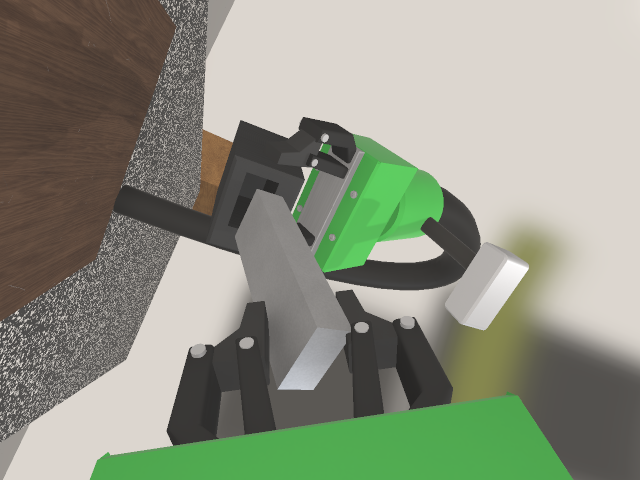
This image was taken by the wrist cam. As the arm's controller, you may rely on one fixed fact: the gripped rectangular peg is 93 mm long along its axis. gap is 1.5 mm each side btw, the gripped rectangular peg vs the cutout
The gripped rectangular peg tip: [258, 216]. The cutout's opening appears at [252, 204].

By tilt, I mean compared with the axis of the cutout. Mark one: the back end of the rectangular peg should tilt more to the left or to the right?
left

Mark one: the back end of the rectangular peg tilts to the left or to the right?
right

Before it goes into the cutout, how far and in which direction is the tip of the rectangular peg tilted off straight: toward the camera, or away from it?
4° toward the camera
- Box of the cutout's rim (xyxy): [227, 172, 279, 234]
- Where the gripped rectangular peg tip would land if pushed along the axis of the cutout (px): [258, 211]
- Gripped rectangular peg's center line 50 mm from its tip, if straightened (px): [258, 273]
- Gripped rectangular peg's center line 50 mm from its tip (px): [282, 278]

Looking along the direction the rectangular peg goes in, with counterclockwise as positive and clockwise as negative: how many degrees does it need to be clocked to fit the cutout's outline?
4°

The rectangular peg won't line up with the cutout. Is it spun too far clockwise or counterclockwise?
It's spun 4° too far clockwise.
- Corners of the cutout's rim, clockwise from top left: [246, 172], [279, 183], [258, 234], [227, 225]
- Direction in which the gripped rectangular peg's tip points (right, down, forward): [-0.33, -0.56, 0.76]

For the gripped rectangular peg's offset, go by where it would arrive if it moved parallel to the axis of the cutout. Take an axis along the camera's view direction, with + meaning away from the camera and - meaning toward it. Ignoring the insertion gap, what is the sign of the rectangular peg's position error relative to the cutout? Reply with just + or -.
+

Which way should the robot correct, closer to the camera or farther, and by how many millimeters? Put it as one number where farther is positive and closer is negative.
-4 mm
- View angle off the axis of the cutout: 26 degrees

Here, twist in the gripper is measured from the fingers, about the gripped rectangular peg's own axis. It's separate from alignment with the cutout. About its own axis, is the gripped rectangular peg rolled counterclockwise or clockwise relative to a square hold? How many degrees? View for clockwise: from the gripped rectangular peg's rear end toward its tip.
Clockwise, 32 degrees
